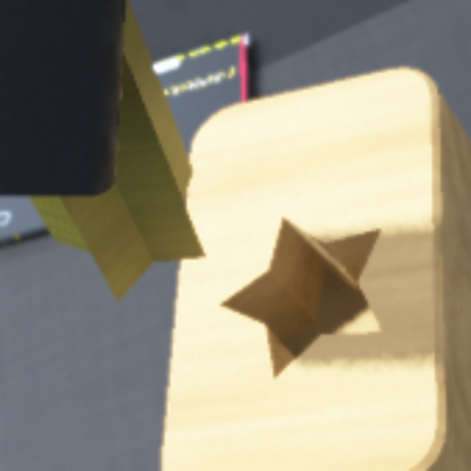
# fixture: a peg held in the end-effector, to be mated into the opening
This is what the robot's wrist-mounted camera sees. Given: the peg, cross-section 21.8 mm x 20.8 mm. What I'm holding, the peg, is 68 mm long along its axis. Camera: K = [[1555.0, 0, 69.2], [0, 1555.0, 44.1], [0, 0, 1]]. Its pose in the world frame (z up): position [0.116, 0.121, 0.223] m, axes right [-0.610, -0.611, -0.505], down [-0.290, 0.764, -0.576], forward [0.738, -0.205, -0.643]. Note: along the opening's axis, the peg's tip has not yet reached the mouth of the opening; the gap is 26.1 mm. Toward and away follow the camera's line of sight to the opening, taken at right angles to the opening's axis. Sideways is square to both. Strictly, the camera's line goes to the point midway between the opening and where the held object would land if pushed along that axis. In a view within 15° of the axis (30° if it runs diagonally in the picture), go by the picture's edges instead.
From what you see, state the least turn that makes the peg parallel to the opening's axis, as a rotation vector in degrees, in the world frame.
[-5, 18, 0]
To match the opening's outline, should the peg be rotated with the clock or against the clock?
with
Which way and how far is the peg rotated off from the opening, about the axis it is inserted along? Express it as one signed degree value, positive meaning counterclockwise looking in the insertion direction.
+10°
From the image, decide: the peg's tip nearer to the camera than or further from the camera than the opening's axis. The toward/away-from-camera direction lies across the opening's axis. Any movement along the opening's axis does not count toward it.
Further
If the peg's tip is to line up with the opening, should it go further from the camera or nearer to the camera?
Nearer
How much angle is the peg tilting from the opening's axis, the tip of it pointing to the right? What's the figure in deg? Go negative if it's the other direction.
-9
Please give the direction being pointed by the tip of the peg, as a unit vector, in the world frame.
[0.31, 0.08, -0.95]
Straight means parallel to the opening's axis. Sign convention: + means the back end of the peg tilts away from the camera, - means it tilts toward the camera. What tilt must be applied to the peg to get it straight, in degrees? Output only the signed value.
+17
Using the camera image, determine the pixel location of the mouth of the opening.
(306, 290)
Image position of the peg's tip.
(134, 225)
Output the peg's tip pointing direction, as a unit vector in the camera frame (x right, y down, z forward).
[0.24, 0.52, 0.82]
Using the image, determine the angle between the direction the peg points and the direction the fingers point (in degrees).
19 degrees
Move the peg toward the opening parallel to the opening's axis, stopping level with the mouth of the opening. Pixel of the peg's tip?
(218, 313)
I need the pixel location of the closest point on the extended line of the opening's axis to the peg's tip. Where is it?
(227, 198)
